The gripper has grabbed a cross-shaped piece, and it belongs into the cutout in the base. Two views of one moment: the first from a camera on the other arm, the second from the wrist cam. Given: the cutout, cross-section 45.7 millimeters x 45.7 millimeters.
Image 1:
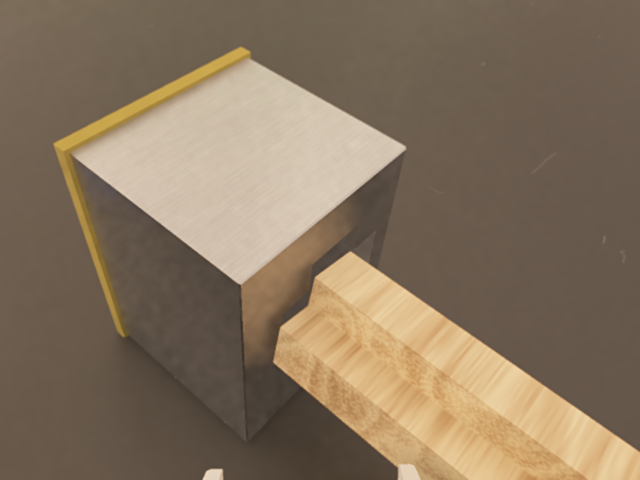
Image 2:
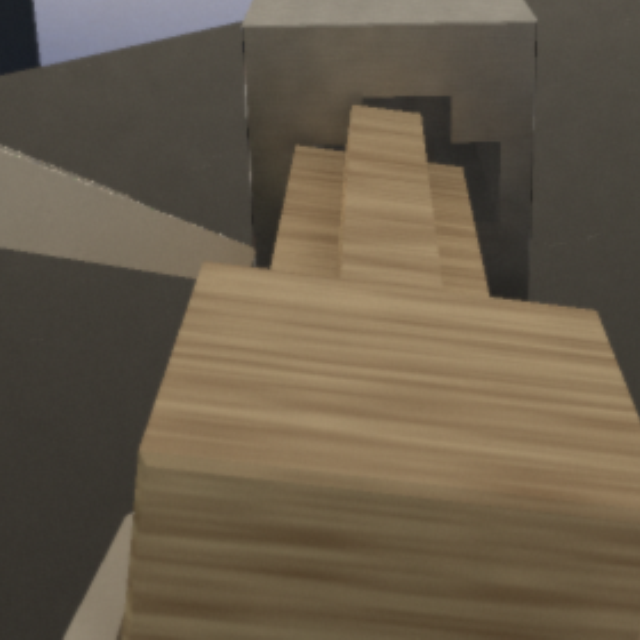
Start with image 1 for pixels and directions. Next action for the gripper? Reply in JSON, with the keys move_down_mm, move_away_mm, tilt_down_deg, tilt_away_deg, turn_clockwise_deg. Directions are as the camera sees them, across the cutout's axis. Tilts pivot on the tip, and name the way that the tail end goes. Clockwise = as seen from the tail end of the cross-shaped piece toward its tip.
{"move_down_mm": -6.7, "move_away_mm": 4.8, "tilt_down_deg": -1, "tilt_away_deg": 0, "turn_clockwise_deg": -9}
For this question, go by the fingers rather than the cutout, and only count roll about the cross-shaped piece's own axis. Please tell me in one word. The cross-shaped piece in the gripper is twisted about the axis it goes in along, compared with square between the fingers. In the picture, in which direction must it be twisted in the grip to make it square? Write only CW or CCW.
CCW
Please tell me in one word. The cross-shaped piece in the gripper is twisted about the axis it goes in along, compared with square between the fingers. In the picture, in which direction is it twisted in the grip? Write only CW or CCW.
CW
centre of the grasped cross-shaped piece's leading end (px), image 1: (321,309)
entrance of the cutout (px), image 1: (329,290)
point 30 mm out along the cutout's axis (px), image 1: (405,344)
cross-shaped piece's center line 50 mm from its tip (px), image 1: (456,413)
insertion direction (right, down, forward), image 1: [-0.76, -0.52, 0.38]
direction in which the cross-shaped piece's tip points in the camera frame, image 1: [-0.75, -0.53, 0.39]
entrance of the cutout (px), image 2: (407,184)
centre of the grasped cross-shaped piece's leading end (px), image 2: (374,187)
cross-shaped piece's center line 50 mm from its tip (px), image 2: (374,283)
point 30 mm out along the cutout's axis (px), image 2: (413,236)
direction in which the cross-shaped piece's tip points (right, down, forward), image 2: [-0.01, -0.30, 0.95]
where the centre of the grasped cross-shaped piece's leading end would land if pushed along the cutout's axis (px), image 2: (374,182)
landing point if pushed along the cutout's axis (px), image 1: (313,304)
